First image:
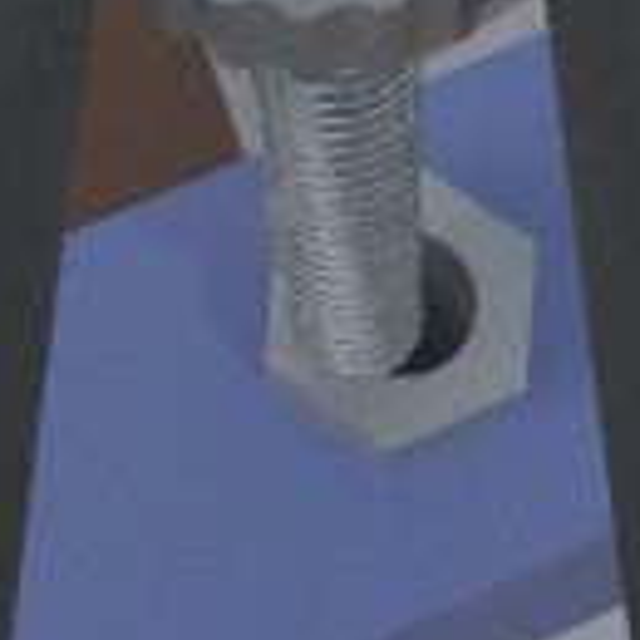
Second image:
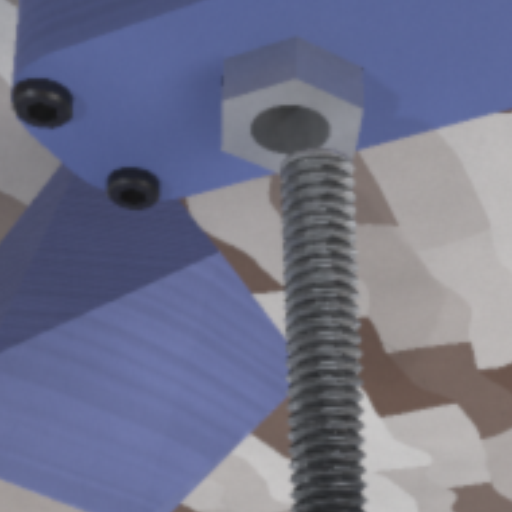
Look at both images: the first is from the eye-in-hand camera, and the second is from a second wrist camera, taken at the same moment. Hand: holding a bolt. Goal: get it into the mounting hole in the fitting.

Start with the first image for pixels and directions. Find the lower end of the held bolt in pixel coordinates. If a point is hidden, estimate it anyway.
(352, 317)

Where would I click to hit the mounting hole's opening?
(401, 302)

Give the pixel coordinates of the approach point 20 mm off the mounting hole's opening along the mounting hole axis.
(411, 197)

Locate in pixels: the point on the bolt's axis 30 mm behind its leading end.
(335, 60)

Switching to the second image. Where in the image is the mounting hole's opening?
(290, 130)

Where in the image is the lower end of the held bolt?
(316, 164)

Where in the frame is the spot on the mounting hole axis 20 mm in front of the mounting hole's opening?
(288, 296)

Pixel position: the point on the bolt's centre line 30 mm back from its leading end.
(326, 443)

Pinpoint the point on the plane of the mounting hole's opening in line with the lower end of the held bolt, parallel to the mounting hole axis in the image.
(317, 116)

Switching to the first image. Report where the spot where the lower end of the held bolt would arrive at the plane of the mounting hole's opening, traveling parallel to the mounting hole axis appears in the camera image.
(351, 344)

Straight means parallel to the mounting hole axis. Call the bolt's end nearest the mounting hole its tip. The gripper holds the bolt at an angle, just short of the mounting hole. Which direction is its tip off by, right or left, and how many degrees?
Right, 3 degrees

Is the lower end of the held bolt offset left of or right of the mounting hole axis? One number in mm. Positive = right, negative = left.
-3

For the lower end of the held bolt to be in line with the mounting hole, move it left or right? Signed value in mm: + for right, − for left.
3

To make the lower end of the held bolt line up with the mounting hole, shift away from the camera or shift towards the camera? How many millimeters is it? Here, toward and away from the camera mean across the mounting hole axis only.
Away, 3 mm

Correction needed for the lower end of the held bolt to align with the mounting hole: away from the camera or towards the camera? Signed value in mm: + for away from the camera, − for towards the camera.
3

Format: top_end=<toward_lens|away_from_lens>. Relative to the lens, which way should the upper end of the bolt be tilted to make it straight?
top_end=toward_lens

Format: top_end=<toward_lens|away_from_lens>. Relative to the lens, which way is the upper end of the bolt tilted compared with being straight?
top_end=away_from_lens

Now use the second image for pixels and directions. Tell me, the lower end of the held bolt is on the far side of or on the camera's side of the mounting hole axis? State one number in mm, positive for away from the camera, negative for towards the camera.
-2

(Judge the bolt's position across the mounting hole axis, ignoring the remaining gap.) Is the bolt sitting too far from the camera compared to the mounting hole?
No
